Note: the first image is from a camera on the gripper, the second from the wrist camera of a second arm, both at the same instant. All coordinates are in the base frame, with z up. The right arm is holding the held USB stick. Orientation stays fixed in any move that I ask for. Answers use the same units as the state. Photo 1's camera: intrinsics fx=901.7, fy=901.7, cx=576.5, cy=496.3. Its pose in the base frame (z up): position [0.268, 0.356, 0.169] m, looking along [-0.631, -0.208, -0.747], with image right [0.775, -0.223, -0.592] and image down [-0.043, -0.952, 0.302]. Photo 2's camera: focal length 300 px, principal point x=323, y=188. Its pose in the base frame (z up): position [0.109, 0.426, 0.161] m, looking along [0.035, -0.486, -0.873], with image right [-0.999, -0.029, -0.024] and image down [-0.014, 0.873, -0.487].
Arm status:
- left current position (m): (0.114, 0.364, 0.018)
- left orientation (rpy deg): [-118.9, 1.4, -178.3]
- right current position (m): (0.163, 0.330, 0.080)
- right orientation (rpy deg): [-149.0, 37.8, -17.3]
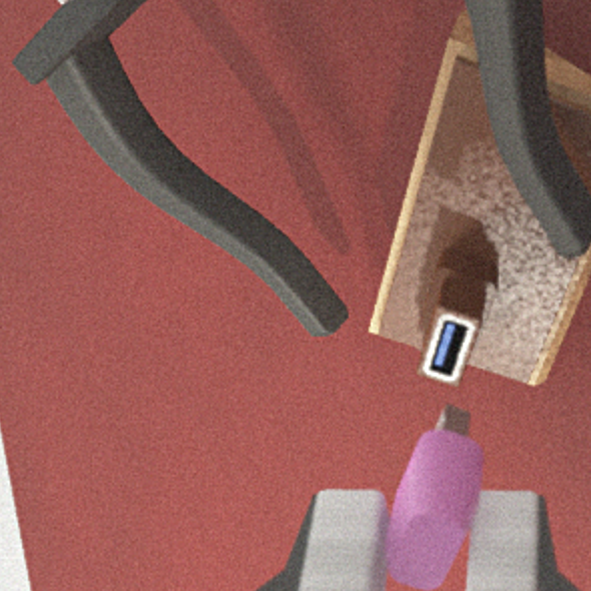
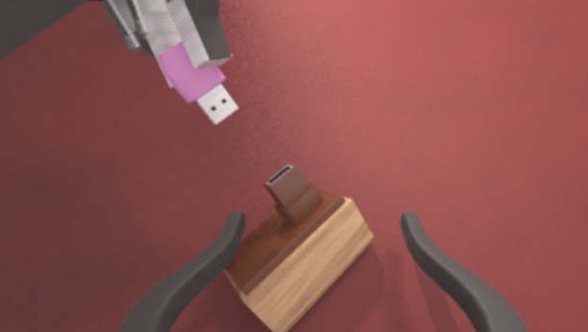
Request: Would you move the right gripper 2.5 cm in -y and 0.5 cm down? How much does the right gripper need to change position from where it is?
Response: (0.000, -0.025, -0.005)
